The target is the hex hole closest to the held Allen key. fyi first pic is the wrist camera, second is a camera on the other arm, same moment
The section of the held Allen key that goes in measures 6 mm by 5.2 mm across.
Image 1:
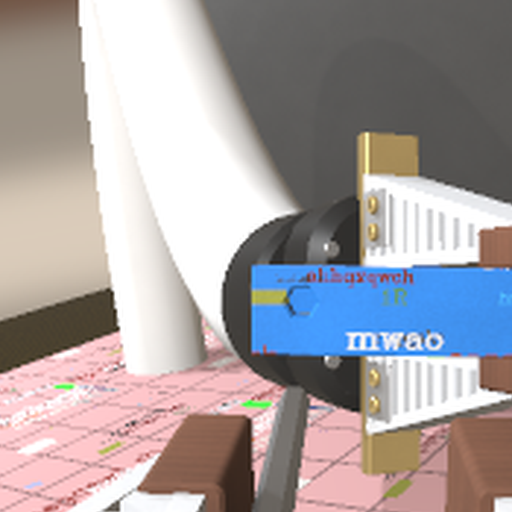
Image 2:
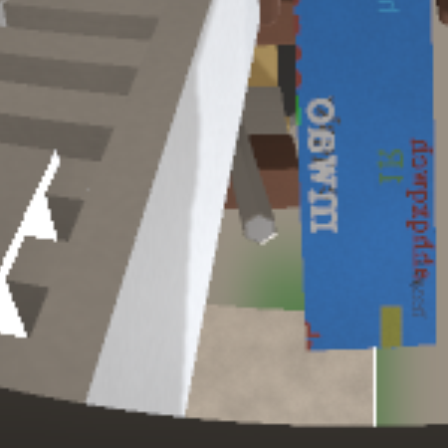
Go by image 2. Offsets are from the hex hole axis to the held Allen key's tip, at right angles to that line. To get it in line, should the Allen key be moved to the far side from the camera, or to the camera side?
To the camera side, 0.9 mm.

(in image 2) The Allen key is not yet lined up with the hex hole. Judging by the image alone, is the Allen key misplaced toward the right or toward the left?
Toward the left

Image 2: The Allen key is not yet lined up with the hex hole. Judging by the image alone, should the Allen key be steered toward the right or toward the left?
Toward the right

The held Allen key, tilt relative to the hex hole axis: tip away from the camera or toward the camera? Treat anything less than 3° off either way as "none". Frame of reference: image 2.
none

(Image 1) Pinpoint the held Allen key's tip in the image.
(294, 399)

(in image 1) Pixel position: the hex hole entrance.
(301, 302)

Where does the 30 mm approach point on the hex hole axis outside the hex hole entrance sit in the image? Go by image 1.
(289, 315)

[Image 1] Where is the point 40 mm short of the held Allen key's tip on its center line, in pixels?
(276, 491)

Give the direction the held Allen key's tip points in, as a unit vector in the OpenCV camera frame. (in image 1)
[0.00, -0.24, 0.97]

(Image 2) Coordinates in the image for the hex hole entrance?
(375, 245)

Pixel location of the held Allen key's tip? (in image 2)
(259, 229)

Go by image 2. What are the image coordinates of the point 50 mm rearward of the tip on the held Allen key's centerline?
(237, 146)

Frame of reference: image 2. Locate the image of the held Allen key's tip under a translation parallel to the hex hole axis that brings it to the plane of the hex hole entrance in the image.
(256, 250)

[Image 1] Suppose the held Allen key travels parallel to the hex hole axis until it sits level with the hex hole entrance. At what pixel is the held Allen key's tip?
(298, 391)
